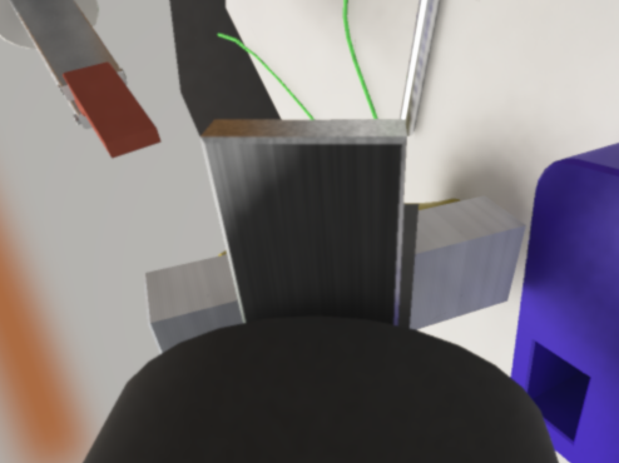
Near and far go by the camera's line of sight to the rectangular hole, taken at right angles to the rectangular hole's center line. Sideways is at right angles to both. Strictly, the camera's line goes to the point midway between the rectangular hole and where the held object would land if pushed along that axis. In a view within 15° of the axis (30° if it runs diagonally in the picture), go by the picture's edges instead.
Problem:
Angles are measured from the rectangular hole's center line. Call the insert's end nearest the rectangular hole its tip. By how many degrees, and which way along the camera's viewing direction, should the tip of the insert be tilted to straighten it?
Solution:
4° away from the camera
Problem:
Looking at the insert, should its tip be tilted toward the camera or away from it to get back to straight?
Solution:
away
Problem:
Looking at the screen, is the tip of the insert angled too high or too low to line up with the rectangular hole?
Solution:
Too low
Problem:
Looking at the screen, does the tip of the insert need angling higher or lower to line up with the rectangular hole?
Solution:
Higher
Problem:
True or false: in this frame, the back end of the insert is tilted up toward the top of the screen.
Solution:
True
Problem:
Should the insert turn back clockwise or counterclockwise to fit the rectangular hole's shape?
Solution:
counterclockwise
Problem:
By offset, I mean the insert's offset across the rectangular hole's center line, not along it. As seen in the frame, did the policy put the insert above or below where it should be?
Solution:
Above
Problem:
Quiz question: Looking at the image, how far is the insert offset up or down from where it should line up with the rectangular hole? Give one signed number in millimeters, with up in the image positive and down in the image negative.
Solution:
+42.5 mm
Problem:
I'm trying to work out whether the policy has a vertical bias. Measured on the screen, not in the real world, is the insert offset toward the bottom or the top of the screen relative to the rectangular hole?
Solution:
Top
